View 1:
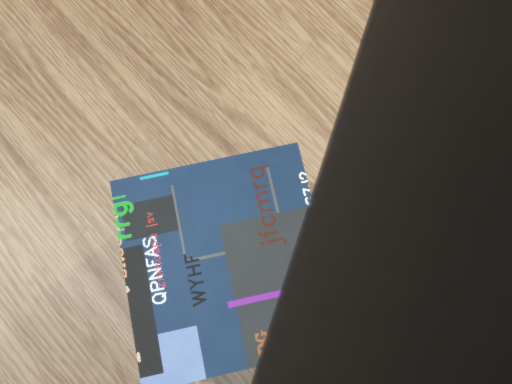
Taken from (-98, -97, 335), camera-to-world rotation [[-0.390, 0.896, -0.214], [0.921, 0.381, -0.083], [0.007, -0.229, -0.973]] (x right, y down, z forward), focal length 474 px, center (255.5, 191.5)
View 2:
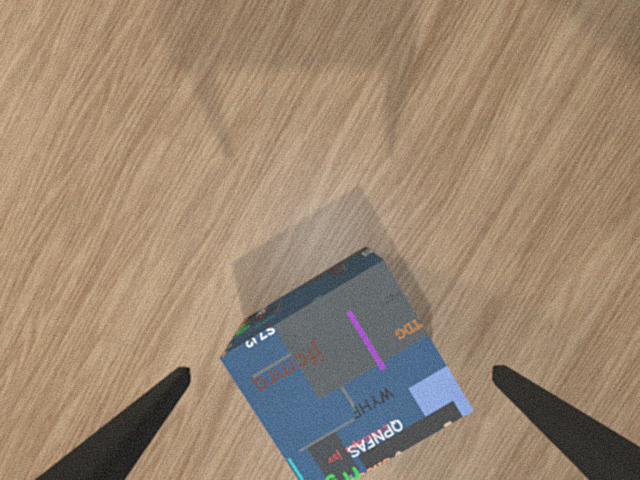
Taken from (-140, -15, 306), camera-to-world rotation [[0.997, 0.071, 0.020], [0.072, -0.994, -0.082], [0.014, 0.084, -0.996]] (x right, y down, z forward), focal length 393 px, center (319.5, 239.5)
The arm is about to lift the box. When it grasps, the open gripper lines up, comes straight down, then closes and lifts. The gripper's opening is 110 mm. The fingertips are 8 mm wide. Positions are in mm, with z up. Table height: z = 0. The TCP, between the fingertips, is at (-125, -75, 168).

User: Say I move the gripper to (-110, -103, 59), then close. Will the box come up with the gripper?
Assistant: No.

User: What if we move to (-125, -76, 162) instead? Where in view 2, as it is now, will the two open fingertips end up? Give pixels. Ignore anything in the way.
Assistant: (195, 370) and (485, 368)

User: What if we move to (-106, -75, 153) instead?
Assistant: (251, 362) and (524, 361)

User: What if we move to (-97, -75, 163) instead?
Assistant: (269, 375) and (560, 373)

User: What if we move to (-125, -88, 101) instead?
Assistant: (228, 345) and (434, 344)
